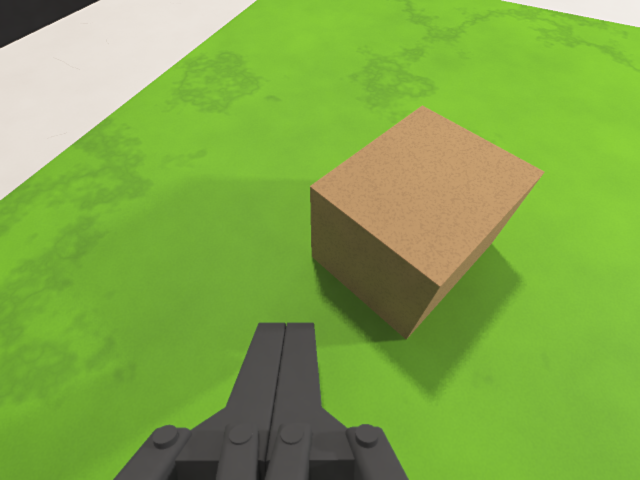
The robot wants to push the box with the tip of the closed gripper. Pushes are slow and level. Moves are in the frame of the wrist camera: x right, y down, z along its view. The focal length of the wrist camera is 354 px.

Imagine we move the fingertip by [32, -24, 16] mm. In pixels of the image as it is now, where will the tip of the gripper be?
[374, 261]

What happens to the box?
It slides along with almost no turn.

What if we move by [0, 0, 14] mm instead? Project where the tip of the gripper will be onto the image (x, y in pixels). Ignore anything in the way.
[290, 325]

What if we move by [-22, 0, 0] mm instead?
[222, 334]

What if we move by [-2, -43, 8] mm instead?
[283, 208]

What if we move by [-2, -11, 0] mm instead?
[281, 302]
